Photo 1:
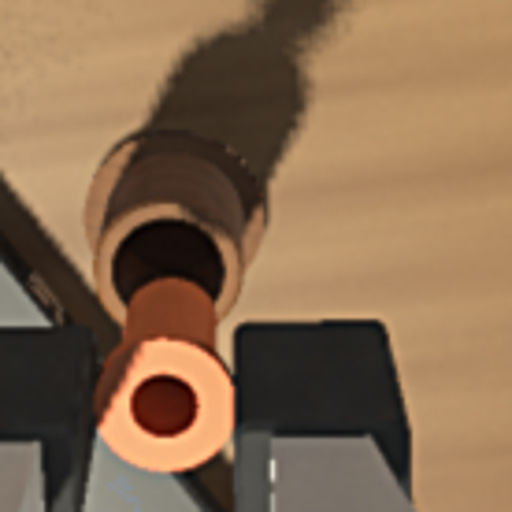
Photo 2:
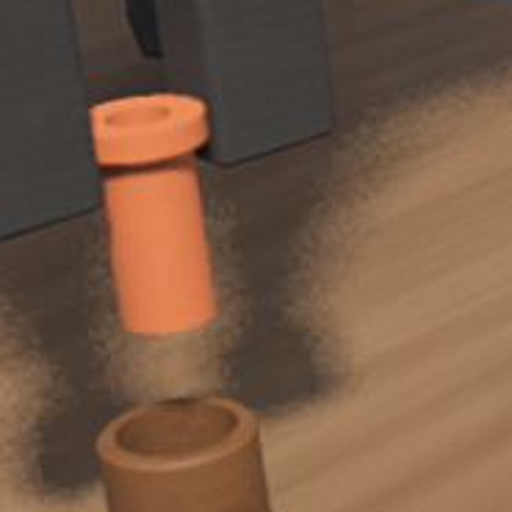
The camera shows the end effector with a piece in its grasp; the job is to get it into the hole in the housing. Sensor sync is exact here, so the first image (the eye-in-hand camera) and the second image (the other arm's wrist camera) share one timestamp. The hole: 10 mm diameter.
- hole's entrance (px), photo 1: x=168, y=272
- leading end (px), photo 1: x=171, y=322
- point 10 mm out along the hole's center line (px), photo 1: x=163, y=314
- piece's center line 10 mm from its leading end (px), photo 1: x=167, y=371
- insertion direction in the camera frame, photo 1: [0.07, -0.25, 0.97]
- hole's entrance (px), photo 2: x=176, y=429
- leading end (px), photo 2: x=168, y=314
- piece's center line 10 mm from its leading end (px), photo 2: x=149, y=194
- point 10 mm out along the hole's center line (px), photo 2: x=157, y=314
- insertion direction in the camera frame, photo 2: [0.09, 0.90, 0.42]
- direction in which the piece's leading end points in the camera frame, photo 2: [0.09, 0.90, 0.42]
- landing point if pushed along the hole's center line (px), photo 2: x=187, y=429
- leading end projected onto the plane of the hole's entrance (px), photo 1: x=175, y=279
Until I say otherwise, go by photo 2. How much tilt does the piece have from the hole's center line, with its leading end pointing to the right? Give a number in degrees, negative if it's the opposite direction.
0
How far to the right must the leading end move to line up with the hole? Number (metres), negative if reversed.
-0.0009
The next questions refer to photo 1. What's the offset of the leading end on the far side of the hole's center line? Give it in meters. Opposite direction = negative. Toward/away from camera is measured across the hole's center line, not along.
+0.0006
